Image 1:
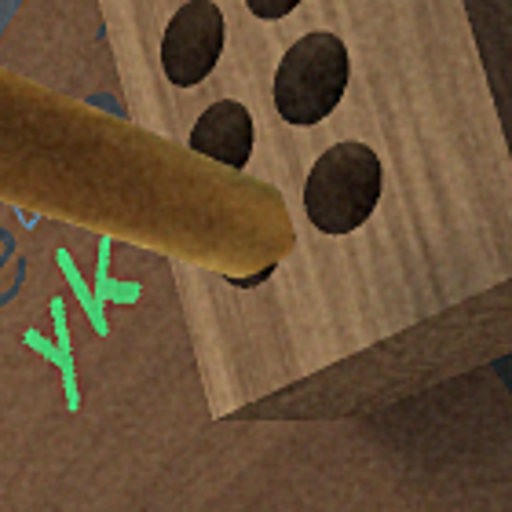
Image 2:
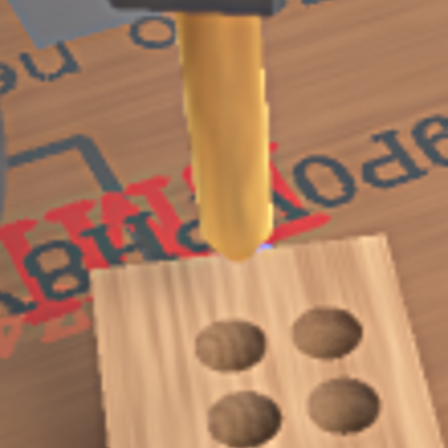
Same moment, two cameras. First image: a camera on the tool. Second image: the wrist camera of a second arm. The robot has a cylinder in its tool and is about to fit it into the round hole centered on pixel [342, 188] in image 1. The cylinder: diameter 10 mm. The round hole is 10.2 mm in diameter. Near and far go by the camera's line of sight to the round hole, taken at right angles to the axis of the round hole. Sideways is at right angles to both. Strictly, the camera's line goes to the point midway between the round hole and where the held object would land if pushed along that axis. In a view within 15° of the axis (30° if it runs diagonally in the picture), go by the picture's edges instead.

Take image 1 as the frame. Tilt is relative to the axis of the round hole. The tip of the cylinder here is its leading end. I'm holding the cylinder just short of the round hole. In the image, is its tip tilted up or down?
Down

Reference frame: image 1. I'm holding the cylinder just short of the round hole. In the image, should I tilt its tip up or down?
Up

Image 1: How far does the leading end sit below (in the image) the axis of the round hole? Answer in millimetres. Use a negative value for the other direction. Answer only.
6.8

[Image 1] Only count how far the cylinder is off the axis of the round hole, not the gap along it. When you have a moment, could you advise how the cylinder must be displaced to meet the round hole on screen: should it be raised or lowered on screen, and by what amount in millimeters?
Raised, 6.8 mm
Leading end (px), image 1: (280, 242)
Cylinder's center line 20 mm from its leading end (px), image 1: (159, 196)
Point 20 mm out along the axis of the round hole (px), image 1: (235, 162)
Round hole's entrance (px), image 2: (231, 345)
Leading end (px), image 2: (238, 251)
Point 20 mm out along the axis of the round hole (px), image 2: (224, 244)
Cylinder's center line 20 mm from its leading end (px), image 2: (230, 155)
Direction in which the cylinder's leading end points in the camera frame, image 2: [-0.04, 0.60, 0.80]
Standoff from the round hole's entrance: 11.7 mm
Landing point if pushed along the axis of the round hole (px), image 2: (242, 309)
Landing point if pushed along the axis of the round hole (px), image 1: (339, 252)

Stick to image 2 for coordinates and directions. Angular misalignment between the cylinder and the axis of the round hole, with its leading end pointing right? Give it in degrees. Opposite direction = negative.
1.1

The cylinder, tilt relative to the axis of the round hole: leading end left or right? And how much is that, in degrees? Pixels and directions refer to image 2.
1.1° right
